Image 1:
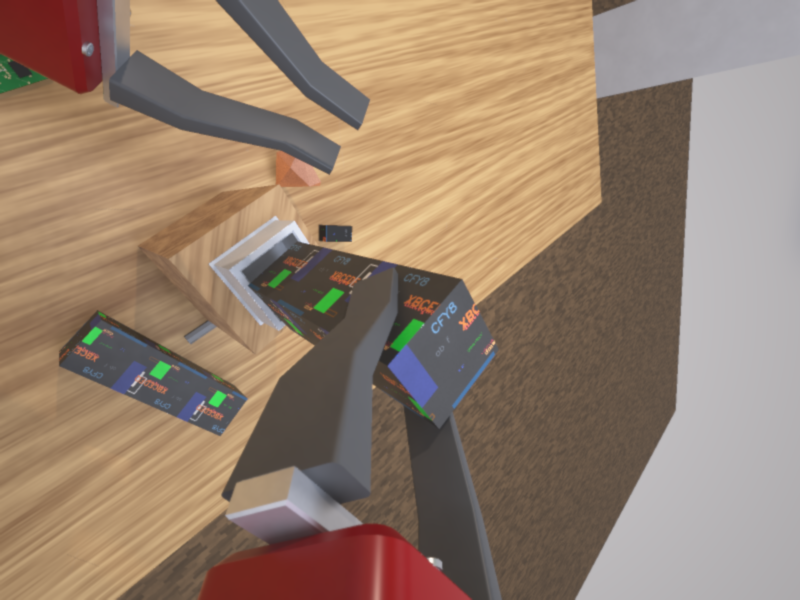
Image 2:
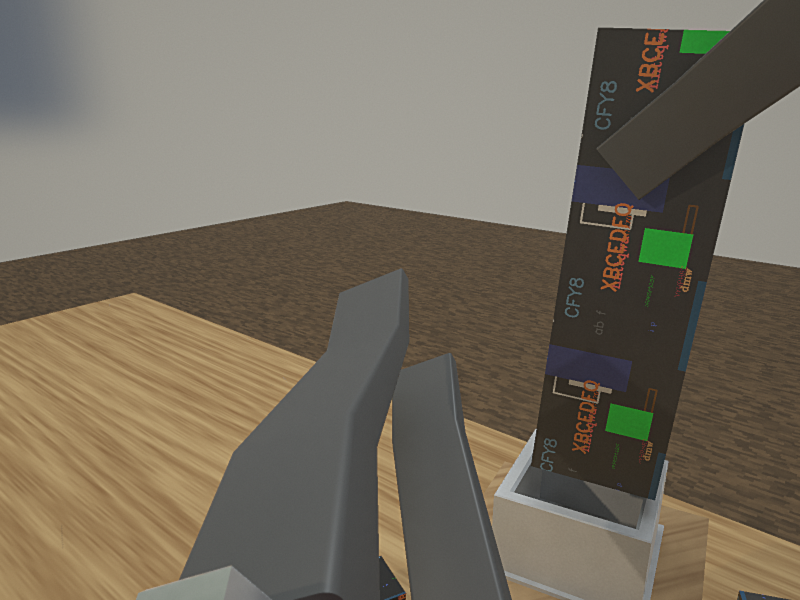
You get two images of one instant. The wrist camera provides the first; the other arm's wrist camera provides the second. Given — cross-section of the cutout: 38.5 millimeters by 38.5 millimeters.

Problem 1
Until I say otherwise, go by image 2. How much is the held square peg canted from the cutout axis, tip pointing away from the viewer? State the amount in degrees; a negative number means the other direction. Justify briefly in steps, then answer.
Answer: If it were straight, the held square peg would be seen about 59° from end-on
It's seen about 60° from end-on
Its tail end leans 60 - 59 = 1° away from the viewer, so its tip points toward the viewer
=> -1
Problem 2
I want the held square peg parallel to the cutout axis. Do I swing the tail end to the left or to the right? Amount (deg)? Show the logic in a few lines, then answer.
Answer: Tip at (597, 452)
50 mm back along its center line: (623, 316)
If it were straight, that would be at (613, 315)
The difference has a component of 9.9 px to the right
At about 3.35 px/mm, that's 9.9 / 3.35 = 3.0 mm
Its tail end leans asin(3.0 / 50) = 3° that way, so its tip points to the left
=> 3 degrees left
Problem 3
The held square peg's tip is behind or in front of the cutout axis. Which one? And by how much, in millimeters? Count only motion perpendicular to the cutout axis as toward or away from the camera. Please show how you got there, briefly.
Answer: Image 2: tip at (597, 452), cutout at (585, 476)
Image 1: tip at (293, 286), cutout at (286, 276)
Let g be the gap along the axis, d the offset away from image 2's camera, and s the offset to the right in image 2
s ≈ 3.0 mm
In image 2 it looks 8.7 mm out along the axis: 0.84 g + 0.54 d = 8.7
In image 1 it looks 5.2 mm out along the axis: 0.43 g + 0.79 d - 0.43 s = 5.2
Solving: g = 7.8 mm, d = 4.0 mm
=> 4.0 mm behind
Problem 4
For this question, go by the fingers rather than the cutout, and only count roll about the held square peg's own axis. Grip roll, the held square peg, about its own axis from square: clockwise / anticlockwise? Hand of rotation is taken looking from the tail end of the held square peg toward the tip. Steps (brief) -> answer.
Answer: Across its tip, its midline runs from (541, 437) to (656, 467)
Square in the fingers, that would run from (542, 436) to (656, 469)
So it's rolled about 3° anticlockwise
=> anticlockwise
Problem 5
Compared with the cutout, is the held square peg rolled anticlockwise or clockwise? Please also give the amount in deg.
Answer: 5 degrees anticlockwise
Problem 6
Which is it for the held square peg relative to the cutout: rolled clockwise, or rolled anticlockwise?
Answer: anticlockwise
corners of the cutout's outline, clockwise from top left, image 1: (241, 271), (293, 232), (325, 281), (280, 319)
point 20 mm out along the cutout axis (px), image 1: (301, 280)
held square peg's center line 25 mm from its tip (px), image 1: (311, 294)
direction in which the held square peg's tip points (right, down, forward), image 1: [-0.62, -0.21, 0.76]
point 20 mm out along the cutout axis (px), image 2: (591, 425)
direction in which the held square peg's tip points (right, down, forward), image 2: [-0.06, 0.94, 0.33]
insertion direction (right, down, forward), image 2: [0.00, 0.95, 0.32]
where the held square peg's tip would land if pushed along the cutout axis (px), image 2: (595, 472)
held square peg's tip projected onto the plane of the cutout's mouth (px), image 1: (287, 284)
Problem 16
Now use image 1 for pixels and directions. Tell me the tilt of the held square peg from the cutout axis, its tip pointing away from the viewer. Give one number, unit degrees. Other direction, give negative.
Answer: +2
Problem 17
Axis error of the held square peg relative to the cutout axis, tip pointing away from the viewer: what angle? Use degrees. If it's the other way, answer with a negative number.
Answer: +2
